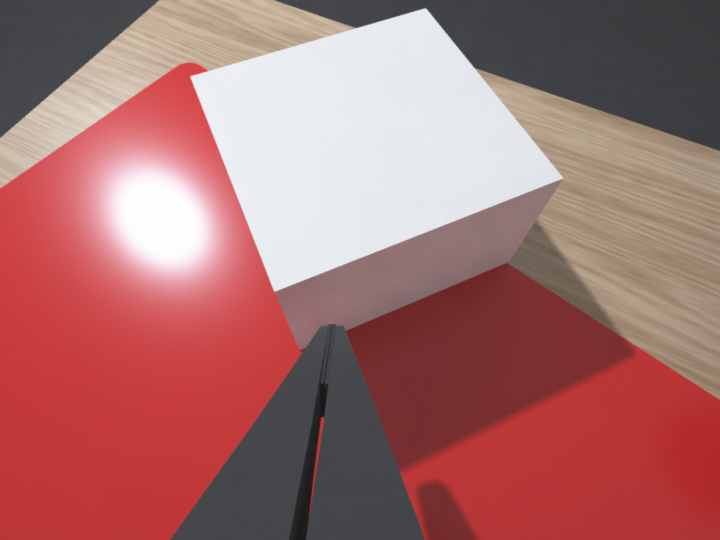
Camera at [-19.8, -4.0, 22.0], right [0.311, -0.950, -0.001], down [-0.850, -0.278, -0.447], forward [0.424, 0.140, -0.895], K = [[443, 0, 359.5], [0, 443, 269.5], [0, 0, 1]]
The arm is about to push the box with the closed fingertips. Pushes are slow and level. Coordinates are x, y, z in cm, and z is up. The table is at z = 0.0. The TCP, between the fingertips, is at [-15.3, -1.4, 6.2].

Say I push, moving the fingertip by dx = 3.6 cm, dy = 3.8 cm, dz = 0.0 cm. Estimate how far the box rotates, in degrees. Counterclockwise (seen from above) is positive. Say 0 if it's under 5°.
-17
